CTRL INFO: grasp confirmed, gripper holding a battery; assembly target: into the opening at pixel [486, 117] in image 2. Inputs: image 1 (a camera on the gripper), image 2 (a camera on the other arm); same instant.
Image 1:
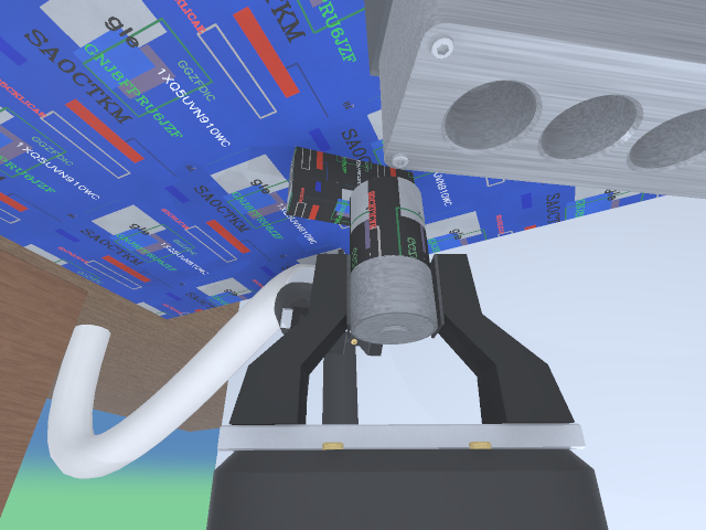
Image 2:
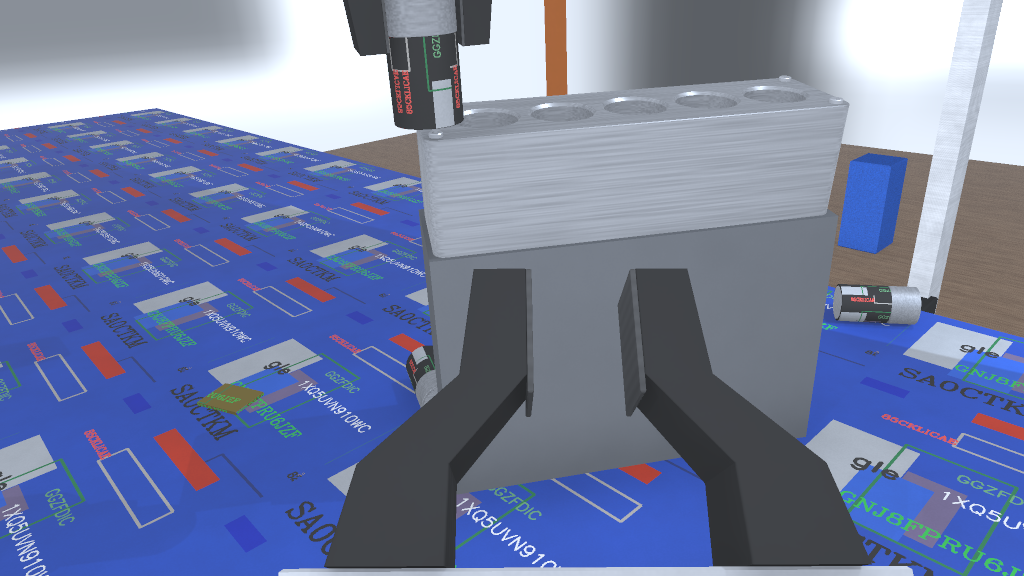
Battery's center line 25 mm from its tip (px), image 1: (389, 259)

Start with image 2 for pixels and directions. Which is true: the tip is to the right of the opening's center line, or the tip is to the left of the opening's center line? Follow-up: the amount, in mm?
22.7 mm left
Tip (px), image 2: (429, 122)
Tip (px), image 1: (385, 200)
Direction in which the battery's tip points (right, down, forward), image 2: [0.05, 0.90, 0.44]

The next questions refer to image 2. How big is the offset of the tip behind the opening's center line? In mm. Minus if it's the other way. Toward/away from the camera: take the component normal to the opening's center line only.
-35.0

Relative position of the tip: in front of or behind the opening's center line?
In front

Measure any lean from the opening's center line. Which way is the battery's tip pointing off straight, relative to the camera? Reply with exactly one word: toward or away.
toward

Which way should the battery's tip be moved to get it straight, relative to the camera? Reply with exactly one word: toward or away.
away
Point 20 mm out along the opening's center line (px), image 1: (501, 172)
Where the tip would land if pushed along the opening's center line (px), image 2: (431, 146)
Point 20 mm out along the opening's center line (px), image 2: (483, 69)
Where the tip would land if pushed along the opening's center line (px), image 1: (384, 180)
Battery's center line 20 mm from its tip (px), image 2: (424, 67)
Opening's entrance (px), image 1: (490, 121)
